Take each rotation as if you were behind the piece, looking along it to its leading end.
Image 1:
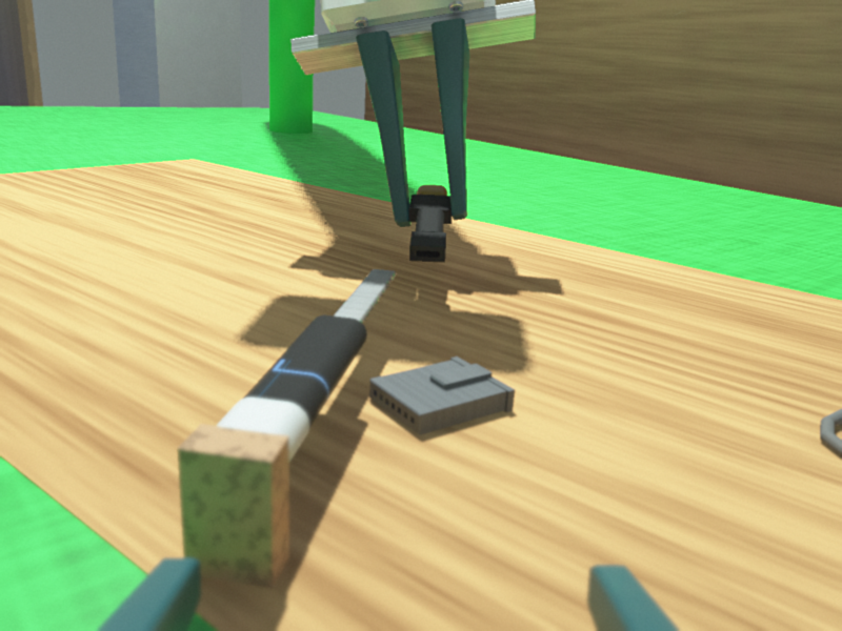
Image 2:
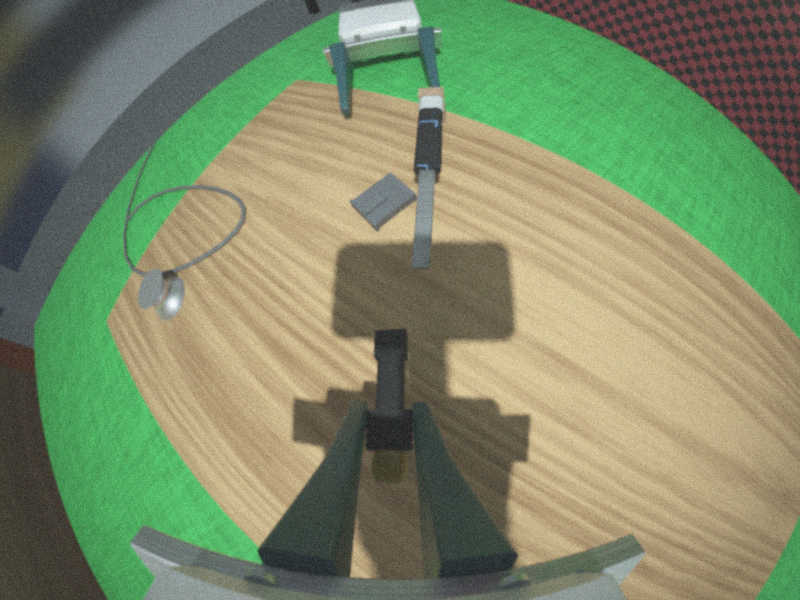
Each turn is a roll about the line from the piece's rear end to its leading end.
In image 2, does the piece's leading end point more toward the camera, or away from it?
Away

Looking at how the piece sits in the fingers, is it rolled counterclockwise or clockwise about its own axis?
Counterclockwise
